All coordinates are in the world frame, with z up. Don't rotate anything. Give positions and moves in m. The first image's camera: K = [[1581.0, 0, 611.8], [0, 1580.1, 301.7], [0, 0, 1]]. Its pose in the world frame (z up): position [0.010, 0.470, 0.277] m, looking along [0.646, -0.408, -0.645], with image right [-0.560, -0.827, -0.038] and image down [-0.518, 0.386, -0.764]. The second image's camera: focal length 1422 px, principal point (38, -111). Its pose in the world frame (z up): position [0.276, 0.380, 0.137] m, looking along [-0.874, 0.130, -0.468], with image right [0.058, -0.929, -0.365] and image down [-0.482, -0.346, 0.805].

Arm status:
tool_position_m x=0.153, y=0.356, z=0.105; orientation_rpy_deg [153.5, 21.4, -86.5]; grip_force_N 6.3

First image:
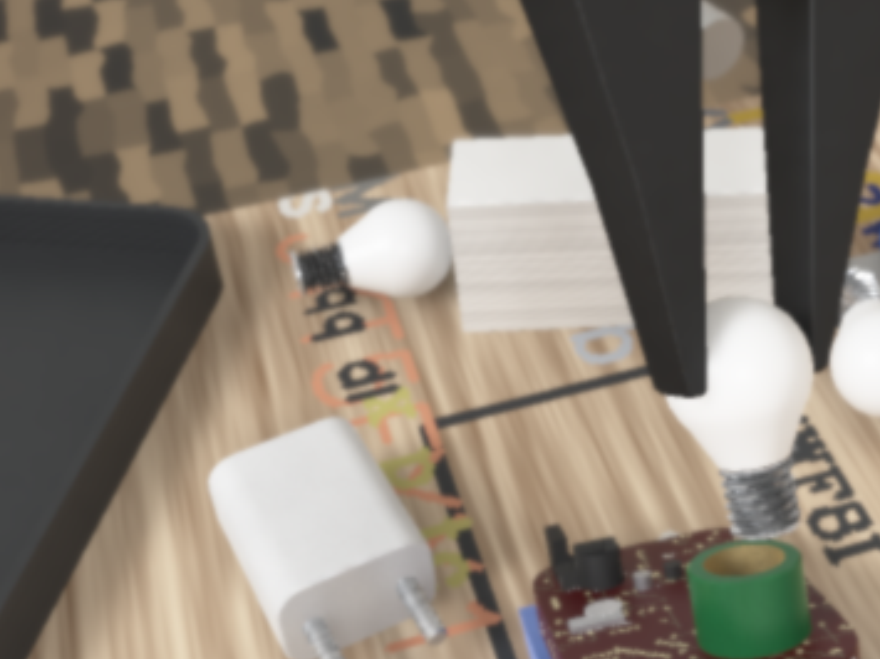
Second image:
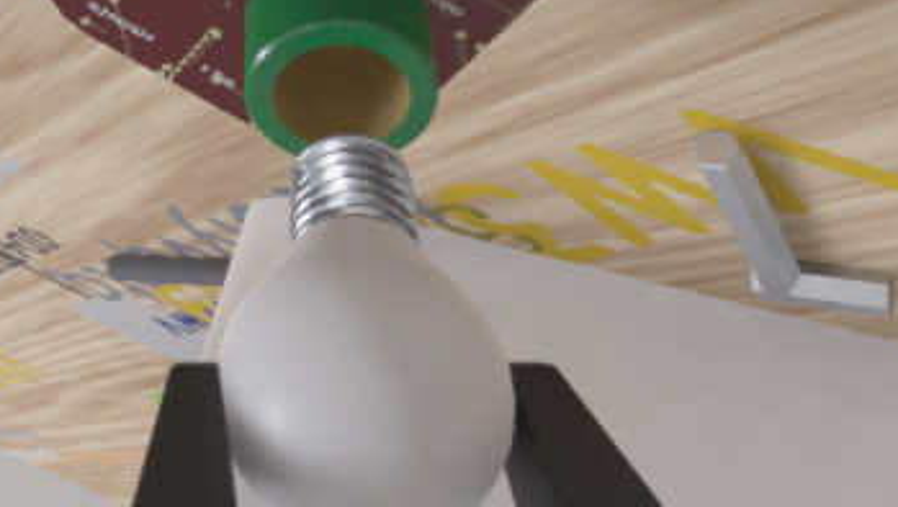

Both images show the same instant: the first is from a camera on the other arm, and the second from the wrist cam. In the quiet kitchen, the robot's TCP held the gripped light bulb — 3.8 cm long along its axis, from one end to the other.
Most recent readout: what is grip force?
6.3 N
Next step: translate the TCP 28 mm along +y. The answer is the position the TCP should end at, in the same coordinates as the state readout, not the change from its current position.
x=0.153, y=0.384, z=0.105
